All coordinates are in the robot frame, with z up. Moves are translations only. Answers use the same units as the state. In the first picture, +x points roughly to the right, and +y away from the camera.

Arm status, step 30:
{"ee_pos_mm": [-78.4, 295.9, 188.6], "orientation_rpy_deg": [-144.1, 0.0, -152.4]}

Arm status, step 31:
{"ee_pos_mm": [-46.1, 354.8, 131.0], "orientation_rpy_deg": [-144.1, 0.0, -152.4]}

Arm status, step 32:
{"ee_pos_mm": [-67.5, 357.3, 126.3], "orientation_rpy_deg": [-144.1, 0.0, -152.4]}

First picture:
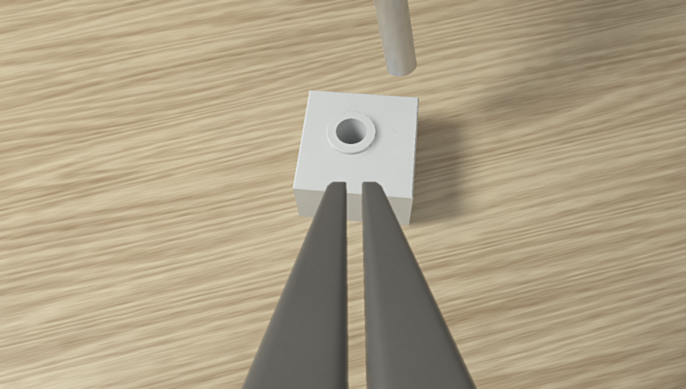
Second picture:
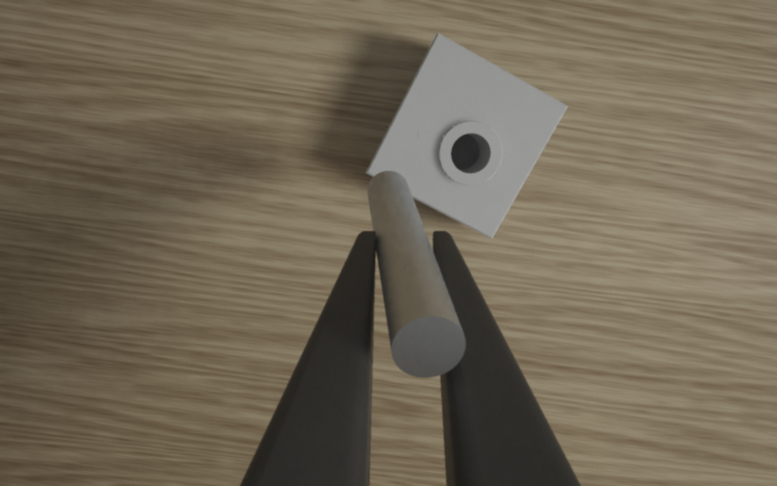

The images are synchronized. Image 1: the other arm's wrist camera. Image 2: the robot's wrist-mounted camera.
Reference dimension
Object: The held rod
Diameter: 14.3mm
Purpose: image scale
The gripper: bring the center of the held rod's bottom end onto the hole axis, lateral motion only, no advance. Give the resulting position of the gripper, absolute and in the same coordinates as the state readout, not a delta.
[-89.5, 332.2, 126.3]

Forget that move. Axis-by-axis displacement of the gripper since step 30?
[10.9, 61.4, -62.3]
